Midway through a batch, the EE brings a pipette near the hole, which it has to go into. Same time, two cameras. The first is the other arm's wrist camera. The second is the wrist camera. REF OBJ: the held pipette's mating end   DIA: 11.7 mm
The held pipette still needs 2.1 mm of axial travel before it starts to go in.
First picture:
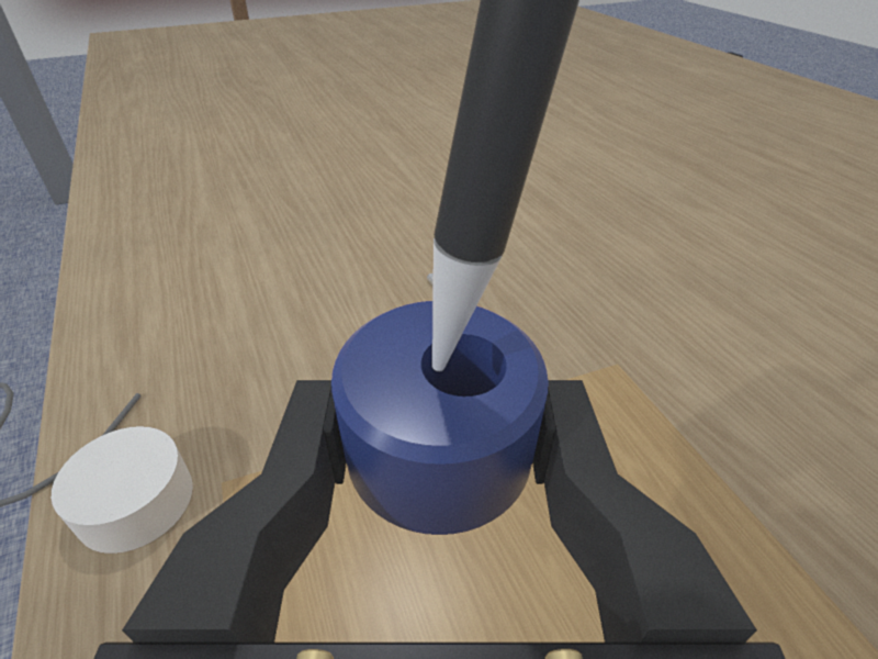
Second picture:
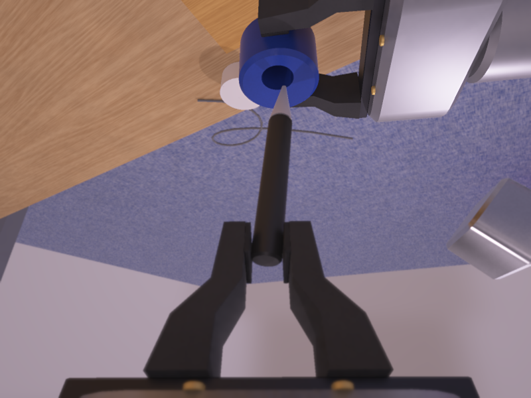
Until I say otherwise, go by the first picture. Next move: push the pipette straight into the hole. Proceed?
No. Swing the pipette's back end 10° to the left and 5° nearer to the camera, pivoting on its tip. Move the pipette 5.0 mm to the right and 3.0 mm further from the camera. Then guide it straight in.
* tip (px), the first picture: (438, 366)
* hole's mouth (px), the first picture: (463, 363)
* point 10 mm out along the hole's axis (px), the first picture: (465, 327)
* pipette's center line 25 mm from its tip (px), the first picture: (464, 259)
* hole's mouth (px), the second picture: (277, 78)
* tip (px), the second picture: (284, 87)
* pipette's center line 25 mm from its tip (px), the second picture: (280, 118)
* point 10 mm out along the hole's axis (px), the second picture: (277, 92)
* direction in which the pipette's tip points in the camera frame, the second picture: [0.10, -0.82, 0.57]
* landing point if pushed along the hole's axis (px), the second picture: (283, 84)
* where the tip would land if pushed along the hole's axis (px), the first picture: (438, 373)

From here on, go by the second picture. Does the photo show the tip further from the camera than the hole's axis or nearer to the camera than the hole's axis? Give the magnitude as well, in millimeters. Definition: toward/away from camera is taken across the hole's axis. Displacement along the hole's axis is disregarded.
4.8 mm further
